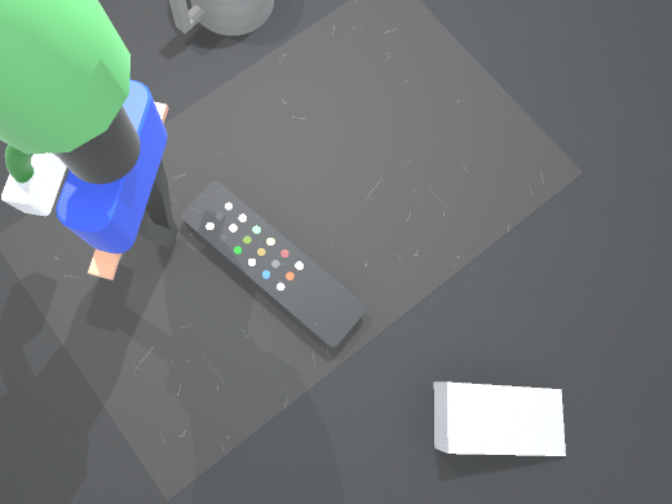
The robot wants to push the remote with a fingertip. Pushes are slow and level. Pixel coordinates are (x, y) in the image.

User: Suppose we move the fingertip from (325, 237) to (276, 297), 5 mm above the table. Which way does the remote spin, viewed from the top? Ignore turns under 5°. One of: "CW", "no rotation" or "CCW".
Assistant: CW
